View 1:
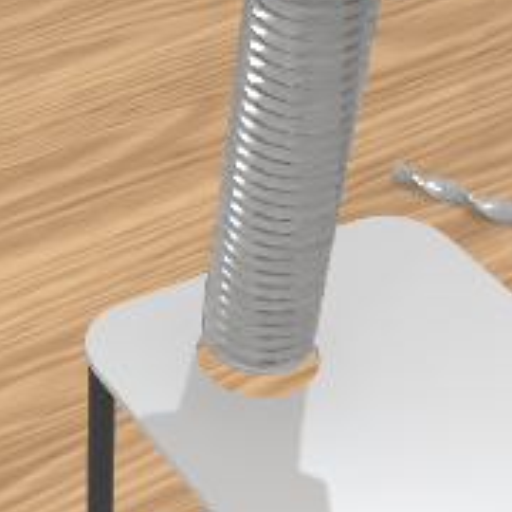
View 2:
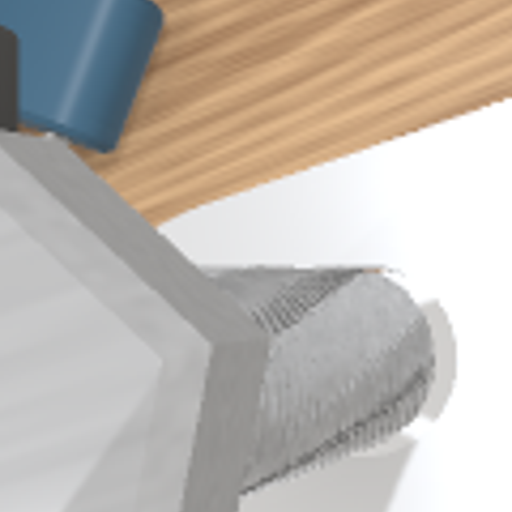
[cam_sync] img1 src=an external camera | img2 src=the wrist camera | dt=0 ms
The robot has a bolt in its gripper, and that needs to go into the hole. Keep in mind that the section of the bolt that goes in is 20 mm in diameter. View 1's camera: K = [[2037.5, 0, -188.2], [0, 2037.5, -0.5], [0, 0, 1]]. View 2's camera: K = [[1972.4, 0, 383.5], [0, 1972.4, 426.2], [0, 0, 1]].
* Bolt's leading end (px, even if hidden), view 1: [257, 332]
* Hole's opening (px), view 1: [257, 354]
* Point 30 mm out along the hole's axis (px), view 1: [266, 220]
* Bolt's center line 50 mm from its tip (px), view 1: [290, 127]
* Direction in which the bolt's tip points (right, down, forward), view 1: [0.04, 0.76, 0.65]
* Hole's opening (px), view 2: [363, 361]
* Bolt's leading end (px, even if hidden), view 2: [348, 357]
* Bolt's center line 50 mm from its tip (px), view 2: [211, 384]
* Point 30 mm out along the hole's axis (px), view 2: [290, 329]
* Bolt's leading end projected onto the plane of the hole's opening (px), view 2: [359, 362]
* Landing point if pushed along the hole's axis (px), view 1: [255, 355]
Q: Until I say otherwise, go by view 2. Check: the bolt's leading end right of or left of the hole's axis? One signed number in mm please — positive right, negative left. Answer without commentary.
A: -0.4
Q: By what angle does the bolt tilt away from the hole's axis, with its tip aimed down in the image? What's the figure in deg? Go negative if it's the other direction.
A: -9
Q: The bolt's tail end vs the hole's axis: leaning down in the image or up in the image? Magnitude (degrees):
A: Down, 9 deg
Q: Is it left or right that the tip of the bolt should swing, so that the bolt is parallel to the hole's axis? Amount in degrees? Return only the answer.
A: Right, 1 deg
